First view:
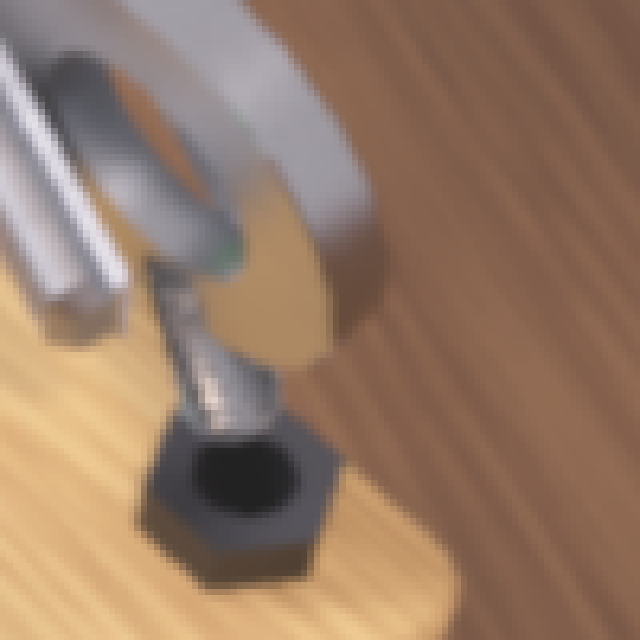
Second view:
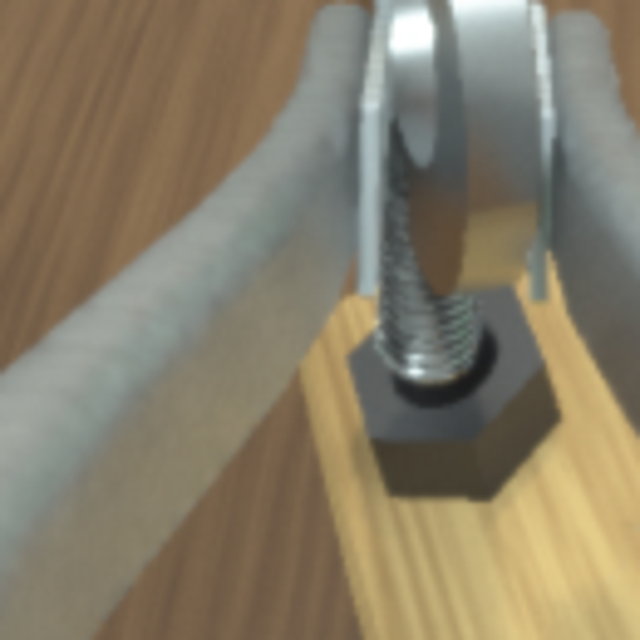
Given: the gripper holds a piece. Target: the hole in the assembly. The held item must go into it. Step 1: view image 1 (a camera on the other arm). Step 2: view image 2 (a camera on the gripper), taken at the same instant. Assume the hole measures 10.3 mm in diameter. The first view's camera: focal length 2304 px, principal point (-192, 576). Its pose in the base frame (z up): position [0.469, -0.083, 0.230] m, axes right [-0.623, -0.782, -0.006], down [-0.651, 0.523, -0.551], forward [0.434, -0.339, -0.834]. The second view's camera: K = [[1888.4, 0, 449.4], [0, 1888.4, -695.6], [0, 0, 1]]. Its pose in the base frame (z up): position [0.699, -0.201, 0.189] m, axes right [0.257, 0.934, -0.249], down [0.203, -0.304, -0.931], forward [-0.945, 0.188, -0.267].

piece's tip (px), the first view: (232, 399)
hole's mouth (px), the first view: (244, 472)
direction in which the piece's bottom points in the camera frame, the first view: [0.28, 0.50, 0.82]
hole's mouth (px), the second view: (443, 359)
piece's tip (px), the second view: (428, 339)
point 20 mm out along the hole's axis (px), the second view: (390, 192)
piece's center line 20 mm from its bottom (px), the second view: (431, 172)
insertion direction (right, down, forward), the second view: [0.25, 0.93, 0.27]
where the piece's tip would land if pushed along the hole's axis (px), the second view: (445, 395)
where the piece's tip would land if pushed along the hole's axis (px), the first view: (222, 441)
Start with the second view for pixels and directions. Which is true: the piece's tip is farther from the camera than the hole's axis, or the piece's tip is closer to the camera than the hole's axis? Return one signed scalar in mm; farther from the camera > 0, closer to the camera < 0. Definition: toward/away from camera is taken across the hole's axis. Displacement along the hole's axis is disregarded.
-4.1
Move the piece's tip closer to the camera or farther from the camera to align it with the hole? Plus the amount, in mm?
4.1 mm farther
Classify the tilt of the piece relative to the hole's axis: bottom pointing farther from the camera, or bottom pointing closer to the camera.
farther
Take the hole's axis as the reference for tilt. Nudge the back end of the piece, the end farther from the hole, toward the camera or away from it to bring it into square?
Away from it
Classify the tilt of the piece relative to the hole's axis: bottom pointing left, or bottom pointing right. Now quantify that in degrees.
13.9° left
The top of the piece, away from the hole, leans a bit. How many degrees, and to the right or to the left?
13.9° to the right
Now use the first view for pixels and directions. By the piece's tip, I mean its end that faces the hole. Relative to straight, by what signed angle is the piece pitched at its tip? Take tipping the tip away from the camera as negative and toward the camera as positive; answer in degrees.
-6.9°
